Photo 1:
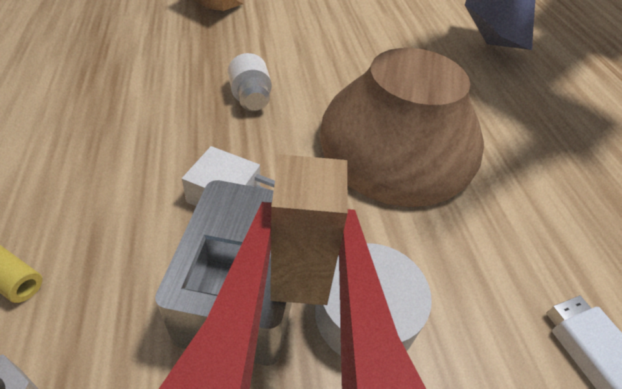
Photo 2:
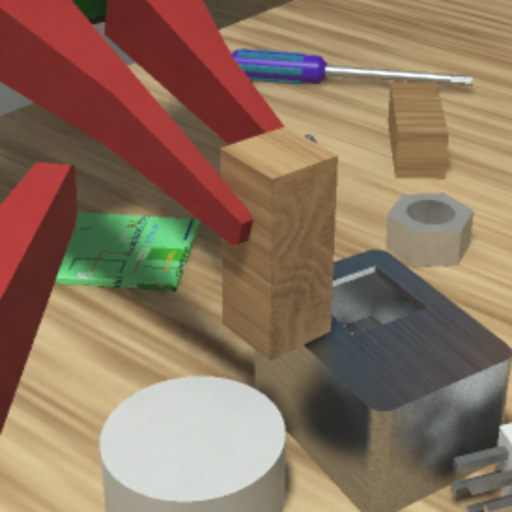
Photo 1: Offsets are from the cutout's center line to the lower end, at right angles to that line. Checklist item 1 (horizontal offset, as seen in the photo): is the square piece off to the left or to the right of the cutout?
Right
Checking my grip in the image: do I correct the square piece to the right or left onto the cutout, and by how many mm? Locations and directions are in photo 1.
Left, 26.6 mm
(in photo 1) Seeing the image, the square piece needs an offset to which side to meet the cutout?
The left
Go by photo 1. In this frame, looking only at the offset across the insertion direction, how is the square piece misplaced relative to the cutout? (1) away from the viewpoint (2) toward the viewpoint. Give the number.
2
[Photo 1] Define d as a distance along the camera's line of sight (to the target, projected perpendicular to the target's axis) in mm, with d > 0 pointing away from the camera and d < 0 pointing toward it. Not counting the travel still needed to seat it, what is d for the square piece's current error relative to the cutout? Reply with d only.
-6.4
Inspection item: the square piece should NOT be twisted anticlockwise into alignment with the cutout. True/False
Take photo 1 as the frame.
True
